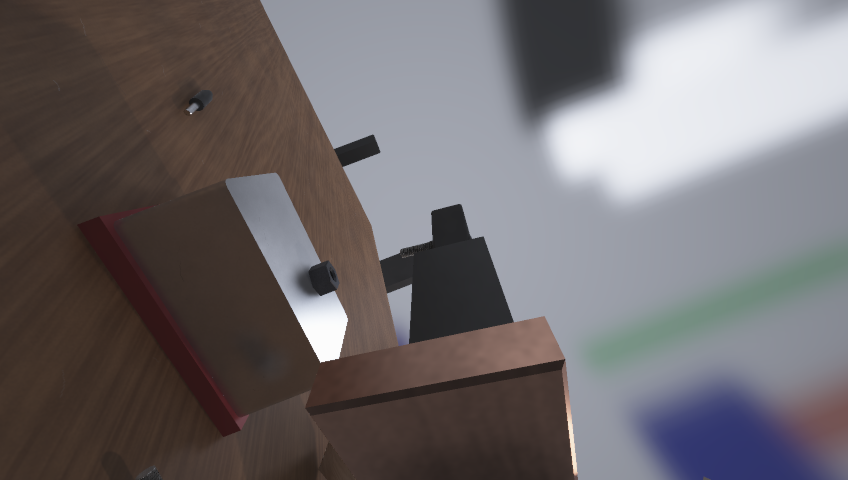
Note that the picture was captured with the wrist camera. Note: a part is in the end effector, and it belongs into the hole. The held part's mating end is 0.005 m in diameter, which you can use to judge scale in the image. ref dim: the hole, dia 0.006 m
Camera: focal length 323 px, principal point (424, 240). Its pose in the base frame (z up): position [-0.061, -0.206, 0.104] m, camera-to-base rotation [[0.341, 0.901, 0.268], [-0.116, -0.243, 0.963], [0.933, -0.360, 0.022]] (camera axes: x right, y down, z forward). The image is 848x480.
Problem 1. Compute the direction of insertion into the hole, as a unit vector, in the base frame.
[0.00, 0.00, -1.00]

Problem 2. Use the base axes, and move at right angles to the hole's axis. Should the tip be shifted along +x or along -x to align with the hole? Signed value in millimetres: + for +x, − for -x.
-3.4

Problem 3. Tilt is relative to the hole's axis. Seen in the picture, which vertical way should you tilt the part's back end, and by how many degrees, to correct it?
Up, 7°

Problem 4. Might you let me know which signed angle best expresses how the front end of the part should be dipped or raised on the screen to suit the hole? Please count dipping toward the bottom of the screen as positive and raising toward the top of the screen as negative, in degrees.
+7°

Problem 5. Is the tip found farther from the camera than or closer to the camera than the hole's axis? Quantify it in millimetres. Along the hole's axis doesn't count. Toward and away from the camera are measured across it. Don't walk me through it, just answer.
Farther, 3.2 mm

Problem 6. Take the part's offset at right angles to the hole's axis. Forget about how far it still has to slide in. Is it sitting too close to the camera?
No

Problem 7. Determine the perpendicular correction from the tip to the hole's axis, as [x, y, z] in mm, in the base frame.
[-3.4, -2.4, 0.0]

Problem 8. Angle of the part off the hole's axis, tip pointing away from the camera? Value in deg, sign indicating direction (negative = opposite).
+18

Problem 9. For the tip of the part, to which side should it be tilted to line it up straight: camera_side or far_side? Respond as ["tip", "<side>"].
["tip", "camera_side"]

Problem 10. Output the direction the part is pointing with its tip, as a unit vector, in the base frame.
[-0.03, 0.32, -0.95]
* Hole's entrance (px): (333, 274)
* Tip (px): (401, 253)
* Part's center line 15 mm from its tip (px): (428, 246)
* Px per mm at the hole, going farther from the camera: 0.6
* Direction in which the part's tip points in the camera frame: [-0.93, 0.24, 0.28]
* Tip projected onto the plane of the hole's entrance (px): (336, 278)
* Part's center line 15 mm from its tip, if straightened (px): (428, 243)
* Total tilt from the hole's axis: 19°
